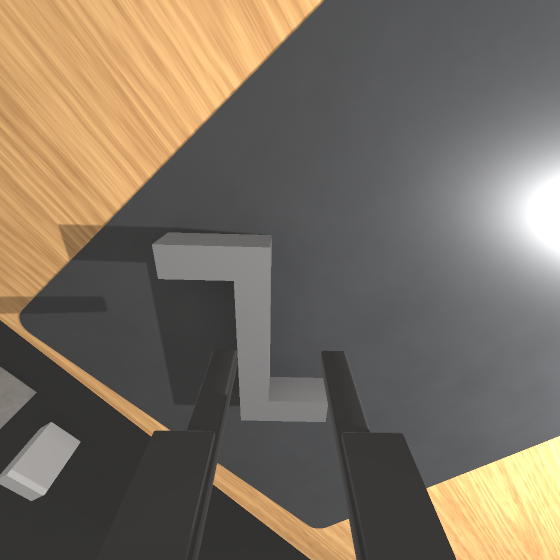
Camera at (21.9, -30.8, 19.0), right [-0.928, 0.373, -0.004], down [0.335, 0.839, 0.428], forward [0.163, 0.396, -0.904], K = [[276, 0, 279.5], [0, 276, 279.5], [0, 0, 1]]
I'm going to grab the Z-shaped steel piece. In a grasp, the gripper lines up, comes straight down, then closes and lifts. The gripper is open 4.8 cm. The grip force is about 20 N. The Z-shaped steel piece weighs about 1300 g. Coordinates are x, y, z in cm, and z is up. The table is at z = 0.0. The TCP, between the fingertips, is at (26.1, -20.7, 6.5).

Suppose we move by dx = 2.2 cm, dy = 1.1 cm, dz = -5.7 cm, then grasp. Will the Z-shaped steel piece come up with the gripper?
Yes

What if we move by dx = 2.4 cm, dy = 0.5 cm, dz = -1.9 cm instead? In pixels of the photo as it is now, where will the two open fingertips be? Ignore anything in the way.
(211, 352) and (284, 353)
